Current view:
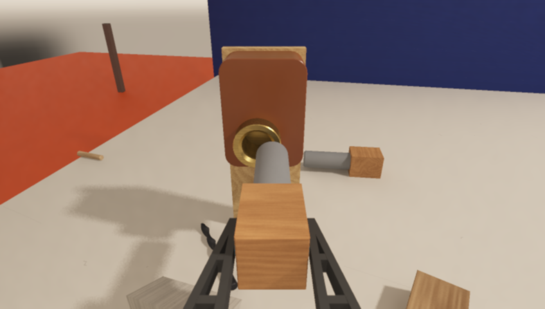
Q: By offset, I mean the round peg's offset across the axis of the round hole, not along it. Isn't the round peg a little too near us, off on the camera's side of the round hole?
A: No
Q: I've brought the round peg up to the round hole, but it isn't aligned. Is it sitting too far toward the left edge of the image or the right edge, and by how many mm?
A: The right edge, 10 mm
